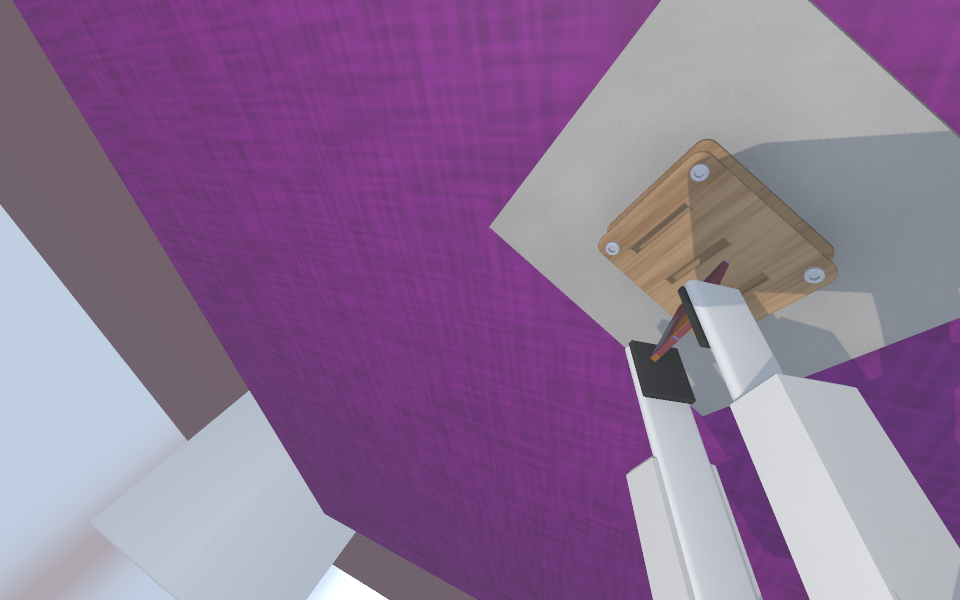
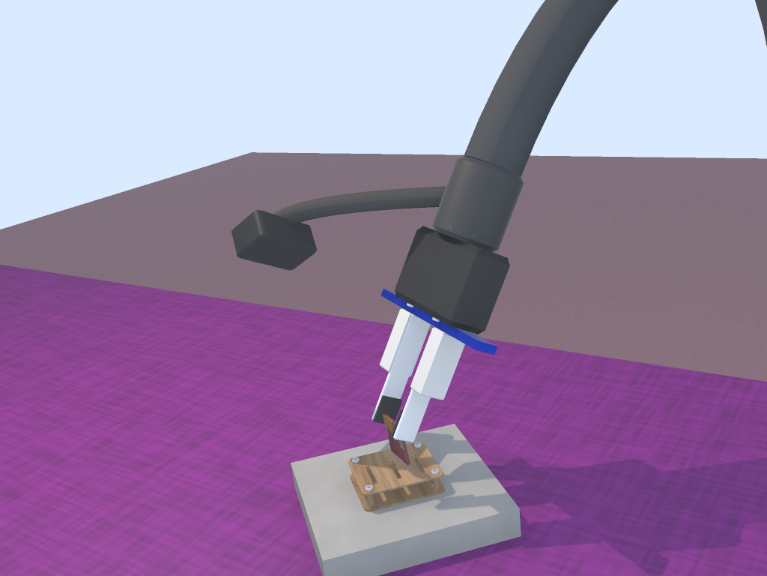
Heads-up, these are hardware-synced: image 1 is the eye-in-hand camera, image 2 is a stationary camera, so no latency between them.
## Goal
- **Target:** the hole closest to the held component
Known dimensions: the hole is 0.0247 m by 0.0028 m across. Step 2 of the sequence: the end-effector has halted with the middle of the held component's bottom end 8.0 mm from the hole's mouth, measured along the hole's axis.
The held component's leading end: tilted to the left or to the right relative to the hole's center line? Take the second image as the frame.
right

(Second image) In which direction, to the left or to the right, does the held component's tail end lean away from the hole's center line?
left

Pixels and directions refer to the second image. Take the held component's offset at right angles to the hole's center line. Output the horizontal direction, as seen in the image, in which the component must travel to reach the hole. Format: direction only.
left

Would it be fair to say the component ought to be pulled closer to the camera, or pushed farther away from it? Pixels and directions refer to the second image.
pulled

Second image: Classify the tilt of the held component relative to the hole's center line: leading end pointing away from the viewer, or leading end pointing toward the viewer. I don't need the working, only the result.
away

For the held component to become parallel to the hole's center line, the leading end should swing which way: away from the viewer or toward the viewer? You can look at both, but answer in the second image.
toward

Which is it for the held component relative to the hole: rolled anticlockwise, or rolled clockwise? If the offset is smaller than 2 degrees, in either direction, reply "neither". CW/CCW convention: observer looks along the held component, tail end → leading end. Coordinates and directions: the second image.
anticlockwise

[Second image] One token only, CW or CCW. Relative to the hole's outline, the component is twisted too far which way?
CCW
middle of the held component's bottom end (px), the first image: [702, 285]
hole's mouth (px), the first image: [695, 263]
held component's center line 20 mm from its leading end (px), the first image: [686, 317]
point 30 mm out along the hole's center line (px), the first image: [682, 312]
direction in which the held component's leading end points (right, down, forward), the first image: [0.58, -0.50, 0.64]
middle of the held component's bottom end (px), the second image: [400, 457]
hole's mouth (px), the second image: [395, 468]
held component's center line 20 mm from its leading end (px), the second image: [395, 434]
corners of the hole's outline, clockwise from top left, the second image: [388, 460], [392, 459], [401, 477], [398, 478]
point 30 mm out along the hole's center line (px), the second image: [390, 431]
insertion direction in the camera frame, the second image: [0.11, 0.94, 0.33]
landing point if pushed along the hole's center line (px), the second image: [401, 467]
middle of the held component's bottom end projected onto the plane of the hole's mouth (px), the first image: [705, 274]

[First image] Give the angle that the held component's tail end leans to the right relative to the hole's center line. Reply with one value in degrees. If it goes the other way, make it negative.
-7.0

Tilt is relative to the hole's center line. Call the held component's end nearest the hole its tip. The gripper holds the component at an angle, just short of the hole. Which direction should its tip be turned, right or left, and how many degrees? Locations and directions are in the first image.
Left, 7.0 degrees

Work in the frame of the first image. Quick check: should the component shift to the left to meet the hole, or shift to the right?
It should shift to the left.

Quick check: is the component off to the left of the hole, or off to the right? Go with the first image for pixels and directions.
It's off to the right.

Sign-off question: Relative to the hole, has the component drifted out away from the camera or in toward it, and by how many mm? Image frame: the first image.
Out away from the camera, 3.3 mm

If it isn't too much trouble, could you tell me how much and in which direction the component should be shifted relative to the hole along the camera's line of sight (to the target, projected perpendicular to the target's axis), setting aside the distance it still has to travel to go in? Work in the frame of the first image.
3.3 mm toward the camera
